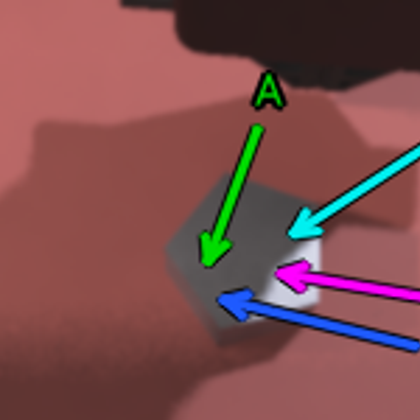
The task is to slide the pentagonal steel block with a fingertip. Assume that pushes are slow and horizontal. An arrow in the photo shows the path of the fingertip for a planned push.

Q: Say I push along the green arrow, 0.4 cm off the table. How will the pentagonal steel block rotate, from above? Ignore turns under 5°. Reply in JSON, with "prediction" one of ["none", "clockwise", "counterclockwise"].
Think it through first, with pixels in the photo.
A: The push goes from (257, 128) to (208, 261).
In the photo, it goes mostly down.
The center of mass is at (247, 262). Projected to the push's height, it's at (246, 270).
The push's line passes left of the center of mass.
Pushing down, left of the center of mass, turns it counterclockwise.
Answer: {"prediction": "counterclockwise"}
